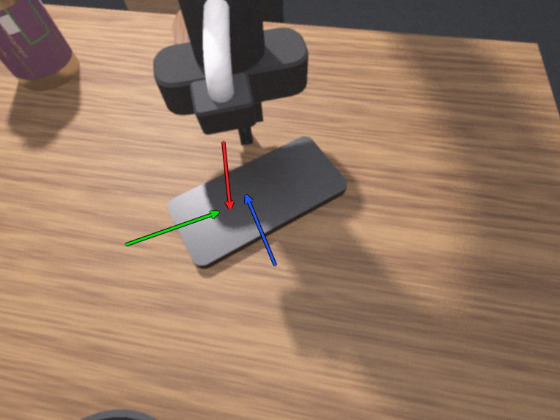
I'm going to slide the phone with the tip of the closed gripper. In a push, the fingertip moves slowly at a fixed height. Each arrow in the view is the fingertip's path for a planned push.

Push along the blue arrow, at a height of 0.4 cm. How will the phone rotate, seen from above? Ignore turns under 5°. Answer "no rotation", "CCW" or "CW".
CW
